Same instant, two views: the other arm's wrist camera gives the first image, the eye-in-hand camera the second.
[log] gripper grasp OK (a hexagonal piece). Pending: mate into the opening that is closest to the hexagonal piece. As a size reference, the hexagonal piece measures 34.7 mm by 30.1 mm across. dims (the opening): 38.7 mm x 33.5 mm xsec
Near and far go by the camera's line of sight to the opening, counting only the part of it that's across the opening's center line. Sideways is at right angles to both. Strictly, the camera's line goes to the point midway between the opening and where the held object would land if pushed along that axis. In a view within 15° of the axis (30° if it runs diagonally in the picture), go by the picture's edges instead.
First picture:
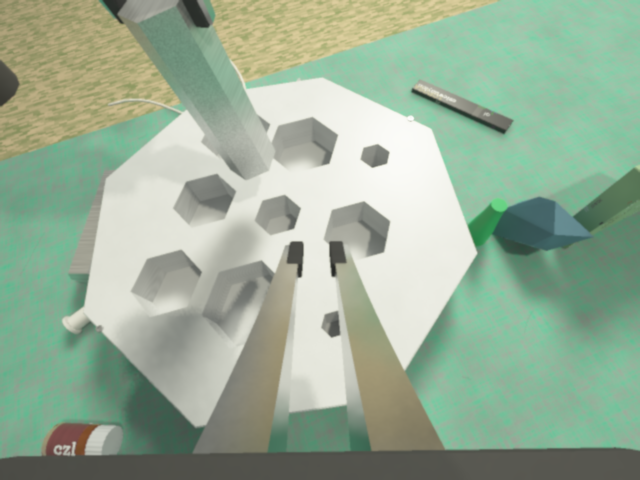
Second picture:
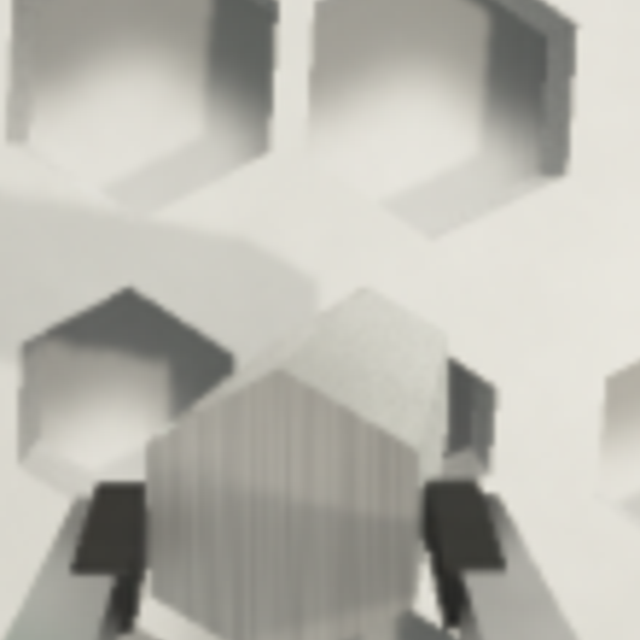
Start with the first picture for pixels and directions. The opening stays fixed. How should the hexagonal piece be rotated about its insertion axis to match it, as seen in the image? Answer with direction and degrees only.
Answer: clockwise 4 degrees
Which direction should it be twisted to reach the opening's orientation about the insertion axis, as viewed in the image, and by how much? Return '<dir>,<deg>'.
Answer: clockwise,4
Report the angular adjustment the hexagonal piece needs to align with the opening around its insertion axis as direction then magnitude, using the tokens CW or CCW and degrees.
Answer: CW 4
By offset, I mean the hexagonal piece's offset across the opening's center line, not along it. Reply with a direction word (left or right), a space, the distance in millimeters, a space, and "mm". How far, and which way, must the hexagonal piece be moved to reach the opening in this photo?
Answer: right 3.4 mm
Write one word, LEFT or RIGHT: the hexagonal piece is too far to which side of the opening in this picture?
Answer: LEFT
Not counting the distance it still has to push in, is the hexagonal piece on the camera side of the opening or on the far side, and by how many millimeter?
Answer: On the far side, 22.1 mm.
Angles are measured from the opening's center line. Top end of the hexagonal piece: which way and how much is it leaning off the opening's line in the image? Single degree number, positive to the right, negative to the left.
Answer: -8°
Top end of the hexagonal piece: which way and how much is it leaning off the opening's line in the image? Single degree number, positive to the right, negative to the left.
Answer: -8°
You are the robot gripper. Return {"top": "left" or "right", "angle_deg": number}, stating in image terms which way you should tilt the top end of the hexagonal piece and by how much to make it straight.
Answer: {"top": "right", "angle_deg": 8}
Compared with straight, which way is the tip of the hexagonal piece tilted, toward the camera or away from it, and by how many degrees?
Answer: Toward the camera, 5°
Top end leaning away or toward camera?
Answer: away
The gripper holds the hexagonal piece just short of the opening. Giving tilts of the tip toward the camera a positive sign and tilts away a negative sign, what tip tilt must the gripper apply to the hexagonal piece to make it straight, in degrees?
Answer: -5°
